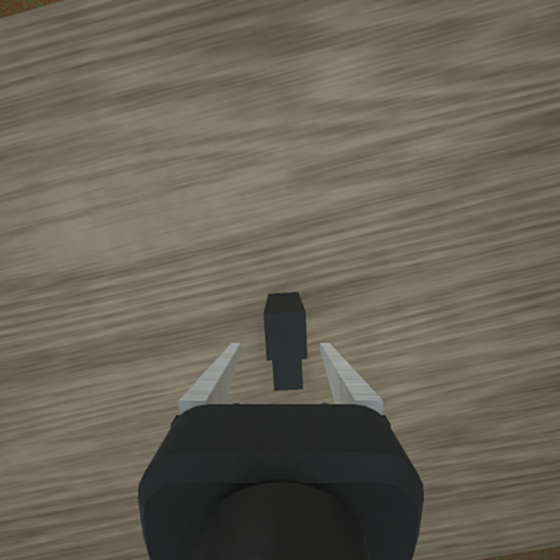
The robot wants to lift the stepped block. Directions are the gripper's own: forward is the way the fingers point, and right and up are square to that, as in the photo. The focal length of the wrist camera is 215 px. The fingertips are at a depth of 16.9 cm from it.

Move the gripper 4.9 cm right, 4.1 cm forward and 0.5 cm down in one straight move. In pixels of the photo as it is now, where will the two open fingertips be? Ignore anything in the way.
(299, 331) and (362, 331)

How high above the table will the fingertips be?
4.2 cm

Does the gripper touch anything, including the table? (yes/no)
yes

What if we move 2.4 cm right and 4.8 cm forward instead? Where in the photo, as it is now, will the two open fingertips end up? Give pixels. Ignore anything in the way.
(273, 323) and (335, 323)

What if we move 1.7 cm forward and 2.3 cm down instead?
(245, 361) and (315, 361)

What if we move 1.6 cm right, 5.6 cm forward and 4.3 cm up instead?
(265, 279) and (326, 279)

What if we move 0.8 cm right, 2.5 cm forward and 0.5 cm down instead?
(255, 337) and (323, 337)

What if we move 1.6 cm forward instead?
(244, 337) and (316, 337)

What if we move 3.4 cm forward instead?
(247, 329) and (313, 328)

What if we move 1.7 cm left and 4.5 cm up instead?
(216, 289) and (299, 289)

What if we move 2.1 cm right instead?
(267, 346) and (346, 345)
